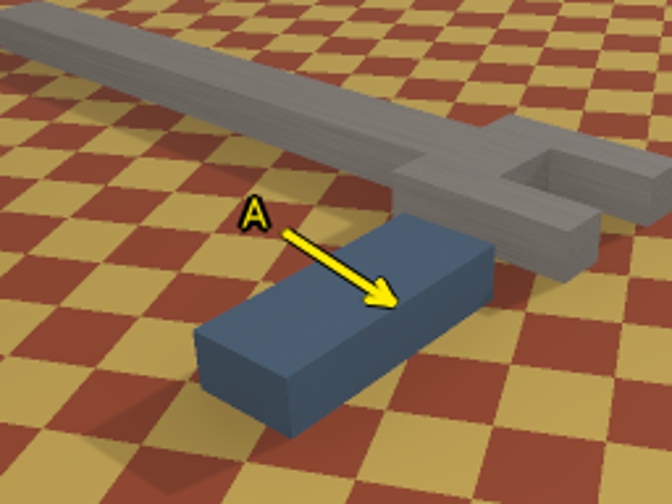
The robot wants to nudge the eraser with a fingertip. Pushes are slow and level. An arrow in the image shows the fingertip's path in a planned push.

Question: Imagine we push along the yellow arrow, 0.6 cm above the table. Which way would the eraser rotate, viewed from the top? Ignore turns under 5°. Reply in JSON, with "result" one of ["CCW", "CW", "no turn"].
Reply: {"result": "CW"}
